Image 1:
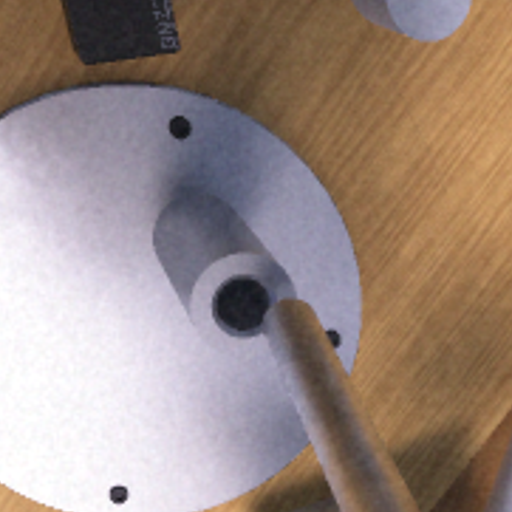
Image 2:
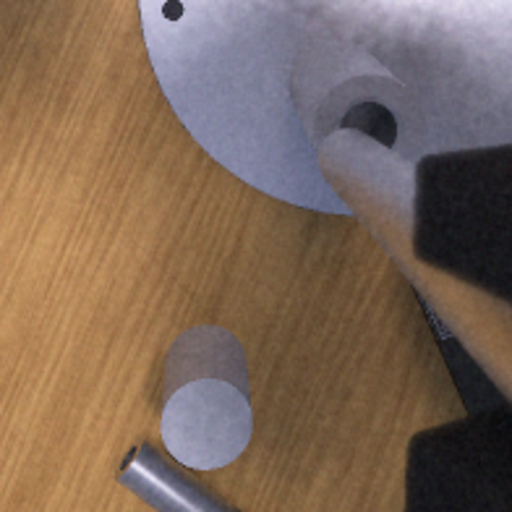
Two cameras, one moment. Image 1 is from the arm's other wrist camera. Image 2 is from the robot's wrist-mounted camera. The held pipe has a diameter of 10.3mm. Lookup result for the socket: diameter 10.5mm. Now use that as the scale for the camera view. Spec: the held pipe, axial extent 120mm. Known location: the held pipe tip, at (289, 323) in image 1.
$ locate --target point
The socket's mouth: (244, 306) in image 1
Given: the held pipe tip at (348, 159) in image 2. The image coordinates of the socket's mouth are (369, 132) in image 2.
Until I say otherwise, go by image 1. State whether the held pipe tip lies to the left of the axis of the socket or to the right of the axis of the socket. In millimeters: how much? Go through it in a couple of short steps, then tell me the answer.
Tip at (289, 323), socket at (244, 306)
Gap along the axis ≈ 12.2 mm
Pushed straight in, it lands at (274, 303)
Its miss has a component of 29.9 px to the right
Scale that way ≈ 5.17 px/mm
Offset = 29.9 / 5.17 = 5.8 mm
So: 5.8 mm right
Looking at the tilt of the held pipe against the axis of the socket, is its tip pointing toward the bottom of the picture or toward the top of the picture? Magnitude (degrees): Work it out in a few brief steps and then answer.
Tip at (289, 323)
50 mm back along its center line: (357, 465)
If it were straight, that would be at (370, 431)
The difference has a component of 32.9 px toward the bottom of the picture
At about 5.95 px/mm, that's 32.9 / 5.95 = 5.5 mm
Its tail end leans asin(5.5 / 50) = 6° that way, so its tip points toward the top of the picture
So: 6° up
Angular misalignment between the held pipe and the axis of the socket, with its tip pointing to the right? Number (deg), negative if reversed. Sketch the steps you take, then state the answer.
Tip at (289, 323)
50 mm back along its center line: (357, 465)
If it were straight, that would be at (370, 431)
The difference has a component of 13.8 px to the left
At about 6.44 px/mm, that's 13.8 / 6.44 = 2.1 mm
Its tail end leans asin(2.1 / 50) = 2° that way, so its tip points to the right
So: 2
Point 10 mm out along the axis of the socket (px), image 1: (256, 323)
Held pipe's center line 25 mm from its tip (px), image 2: (374, 182)
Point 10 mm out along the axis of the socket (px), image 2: (379, 145)
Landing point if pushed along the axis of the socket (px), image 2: (338, 142)
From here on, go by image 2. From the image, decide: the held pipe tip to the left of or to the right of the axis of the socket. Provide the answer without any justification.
Left
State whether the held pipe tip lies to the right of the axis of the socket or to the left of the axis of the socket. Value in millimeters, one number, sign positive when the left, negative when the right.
5.5
